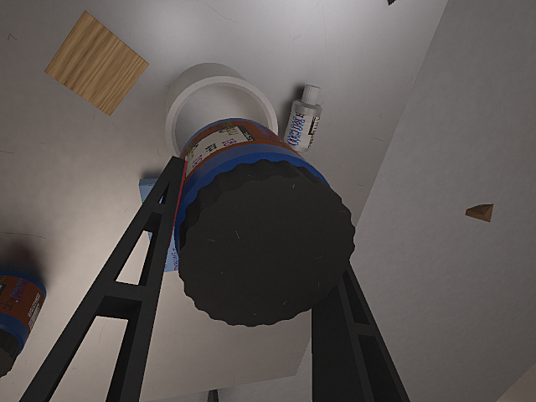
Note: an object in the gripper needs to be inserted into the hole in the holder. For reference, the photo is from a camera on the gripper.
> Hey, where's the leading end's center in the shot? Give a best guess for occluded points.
[234, 174]

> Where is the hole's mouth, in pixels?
[224, 136]

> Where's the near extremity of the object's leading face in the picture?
[213, 126]

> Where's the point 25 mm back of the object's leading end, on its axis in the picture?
[245, 197]

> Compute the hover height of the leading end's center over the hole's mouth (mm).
47 mm

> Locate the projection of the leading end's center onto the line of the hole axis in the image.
[239, 170]

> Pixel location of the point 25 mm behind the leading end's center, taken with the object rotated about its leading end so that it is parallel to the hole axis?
[246, 202]

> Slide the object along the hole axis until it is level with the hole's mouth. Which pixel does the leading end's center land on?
[220, 139]

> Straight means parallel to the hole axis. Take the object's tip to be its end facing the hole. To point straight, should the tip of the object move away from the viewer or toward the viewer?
toward

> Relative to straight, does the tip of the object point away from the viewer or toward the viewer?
away

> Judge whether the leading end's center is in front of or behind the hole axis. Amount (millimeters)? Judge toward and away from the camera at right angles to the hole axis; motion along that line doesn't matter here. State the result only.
behind, 1 mm

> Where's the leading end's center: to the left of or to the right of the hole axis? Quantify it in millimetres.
left, 3 mm

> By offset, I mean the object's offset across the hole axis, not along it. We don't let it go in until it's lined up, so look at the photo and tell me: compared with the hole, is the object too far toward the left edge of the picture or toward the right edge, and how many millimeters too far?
Toward the left edge, 3 mm
